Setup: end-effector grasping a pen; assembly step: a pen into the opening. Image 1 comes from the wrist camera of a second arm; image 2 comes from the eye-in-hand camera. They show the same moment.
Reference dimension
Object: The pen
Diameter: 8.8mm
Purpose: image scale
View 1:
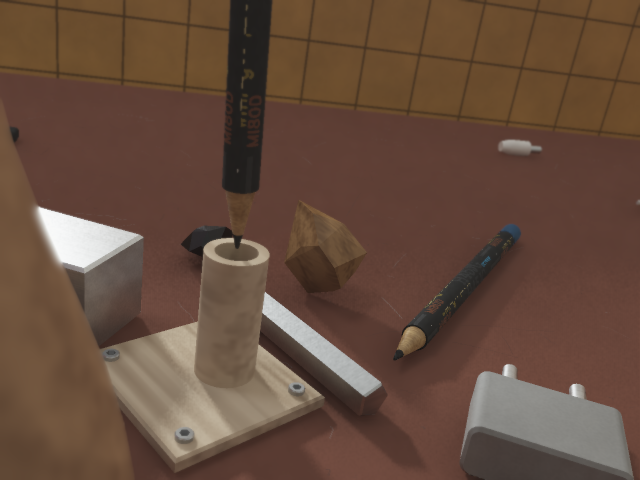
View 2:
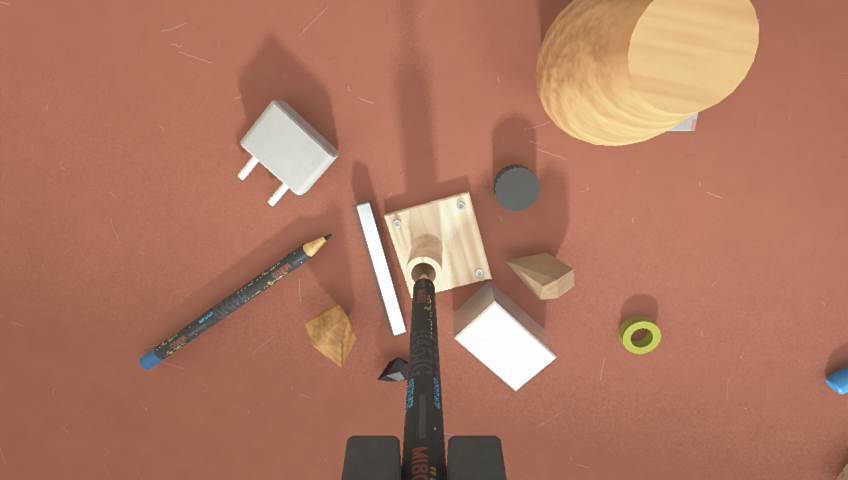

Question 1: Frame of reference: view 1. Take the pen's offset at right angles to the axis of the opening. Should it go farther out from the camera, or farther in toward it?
Farther out from the camera, 0.7 mm.

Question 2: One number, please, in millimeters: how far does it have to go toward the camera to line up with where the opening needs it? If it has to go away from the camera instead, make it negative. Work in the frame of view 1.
-0.7 mm

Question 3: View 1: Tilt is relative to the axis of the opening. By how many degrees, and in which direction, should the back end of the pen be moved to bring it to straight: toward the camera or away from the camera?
2°, away from the camera

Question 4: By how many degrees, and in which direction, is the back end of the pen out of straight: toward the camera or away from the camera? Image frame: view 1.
2°, toward the camera

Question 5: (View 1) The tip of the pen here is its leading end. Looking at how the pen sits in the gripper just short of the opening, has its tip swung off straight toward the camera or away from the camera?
Its tip has swung 2° away from the camera.

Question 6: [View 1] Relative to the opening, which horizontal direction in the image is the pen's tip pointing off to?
Right

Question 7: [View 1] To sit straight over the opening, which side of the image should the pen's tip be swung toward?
Left
